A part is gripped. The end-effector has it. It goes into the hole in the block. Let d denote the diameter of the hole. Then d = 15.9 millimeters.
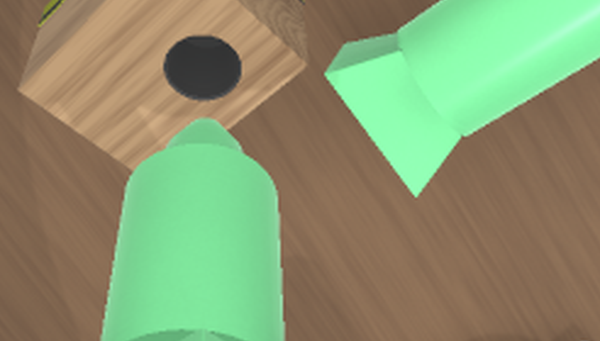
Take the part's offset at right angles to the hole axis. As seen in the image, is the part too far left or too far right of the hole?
Too far right

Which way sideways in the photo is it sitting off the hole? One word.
right

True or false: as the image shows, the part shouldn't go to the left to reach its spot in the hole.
False

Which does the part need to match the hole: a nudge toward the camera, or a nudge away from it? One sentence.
It needs a nudge toward the camera.

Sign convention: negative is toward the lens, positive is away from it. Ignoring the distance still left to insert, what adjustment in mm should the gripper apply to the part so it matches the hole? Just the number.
-3.8
